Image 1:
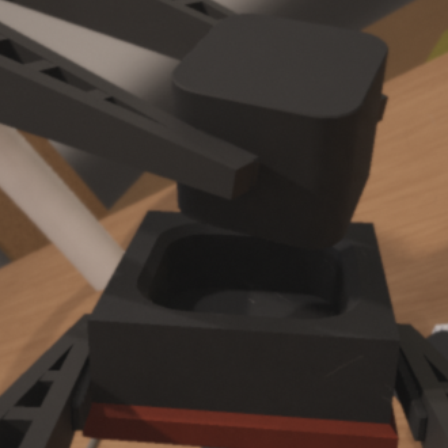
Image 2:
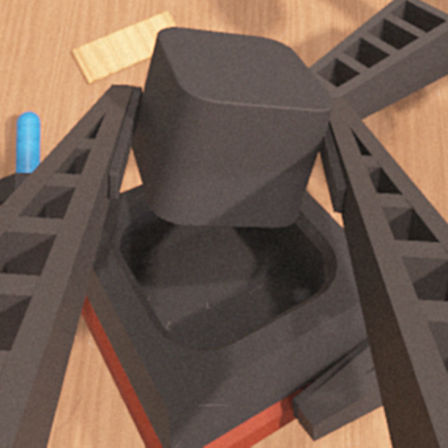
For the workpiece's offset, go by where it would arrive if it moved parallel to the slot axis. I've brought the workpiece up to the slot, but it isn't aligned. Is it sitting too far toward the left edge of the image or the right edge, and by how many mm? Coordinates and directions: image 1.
The right edge, 4.0 mm
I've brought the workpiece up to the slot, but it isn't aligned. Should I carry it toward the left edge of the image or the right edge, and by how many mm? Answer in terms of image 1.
The left edge, 4.0 mm
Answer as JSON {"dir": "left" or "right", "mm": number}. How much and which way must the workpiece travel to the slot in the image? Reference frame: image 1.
{"dir": "left", "mm": 4.0}
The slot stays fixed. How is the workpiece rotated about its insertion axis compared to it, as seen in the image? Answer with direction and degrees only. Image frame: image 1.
clockwise 15 degrees
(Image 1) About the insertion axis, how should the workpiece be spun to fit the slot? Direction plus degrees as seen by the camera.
CCW 15°
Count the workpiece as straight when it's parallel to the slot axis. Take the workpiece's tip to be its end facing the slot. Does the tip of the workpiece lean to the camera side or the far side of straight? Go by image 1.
It leans to the far side, by 17°.
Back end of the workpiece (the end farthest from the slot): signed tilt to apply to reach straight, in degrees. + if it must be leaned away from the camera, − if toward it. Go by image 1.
17°
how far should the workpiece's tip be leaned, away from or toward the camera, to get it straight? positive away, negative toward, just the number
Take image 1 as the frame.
-17°
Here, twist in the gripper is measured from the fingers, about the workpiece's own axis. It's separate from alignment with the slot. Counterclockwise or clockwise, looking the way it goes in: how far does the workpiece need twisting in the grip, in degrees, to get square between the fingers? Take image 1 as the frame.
clockwise, 17 degrees
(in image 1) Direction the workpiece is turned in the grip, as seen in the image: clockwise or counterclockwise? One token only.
counterclockwise
